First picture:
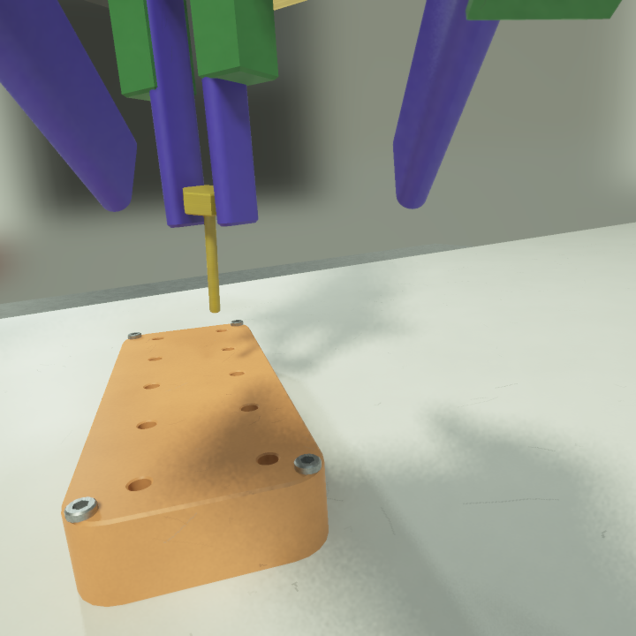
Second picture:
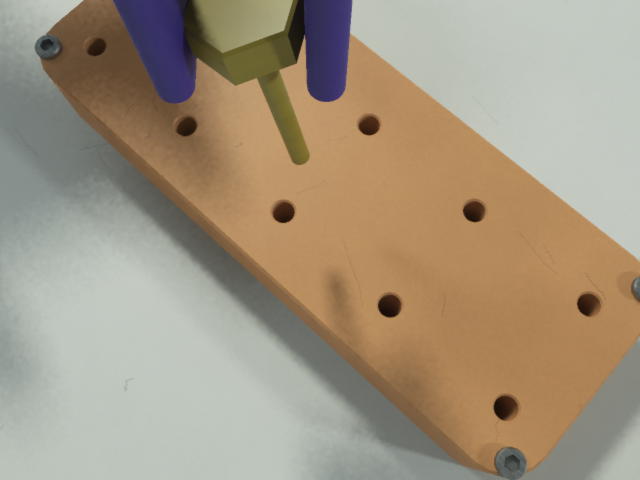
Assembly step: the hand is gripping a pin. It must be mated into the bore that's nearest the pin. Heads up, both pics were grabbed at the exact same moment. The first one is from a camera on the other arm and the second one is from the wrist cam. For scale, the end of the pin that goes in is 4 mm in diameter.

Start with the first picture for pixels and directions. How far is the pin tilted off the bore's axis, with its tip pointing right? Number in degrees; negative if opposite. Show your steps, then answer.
Tip at [215, 311]
30 mm back along its center line: [210, 232]
If it were straight, that would be at [205, 230]
The difference has a component of 4.5 px right
At about 2.87 px/mm, that's 4.5 / 2.87 = 1.6 mm
Its upper end leans asin(1.6 / 30) = 3° that way, so its tip points left
=> -3

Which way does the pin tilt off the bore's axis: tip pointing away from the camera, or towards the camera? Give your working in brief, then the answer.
If it were straight, the pin would be seen about 78° from end-on
It's seen about 67° from end-on
Its upper end leans 78 - 67 = 11° towards the camera, so its tip points away from the camera
=> away
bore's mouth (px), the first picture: [237, 373]
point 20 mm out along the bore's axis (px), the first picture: [232, 323]
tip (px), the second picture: [300, 157]
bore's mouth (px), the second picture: [283, 211]
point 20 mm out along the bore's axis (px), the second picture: [278, 181]
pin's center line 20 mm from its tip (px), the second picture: [279, 102]
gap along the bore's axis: 25.0 mm
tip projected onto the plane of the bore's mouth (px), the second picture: [303, 199]
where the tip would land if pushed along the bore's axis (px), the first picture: [222, 374]

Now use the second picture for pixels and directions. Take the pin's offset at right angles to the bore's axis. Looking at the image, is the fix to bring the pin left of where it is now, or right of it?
The fix is to bring it left.

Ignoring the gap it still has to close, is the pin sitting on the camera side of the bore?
No

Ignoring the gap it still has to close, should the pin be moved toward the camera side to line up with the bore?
Yes
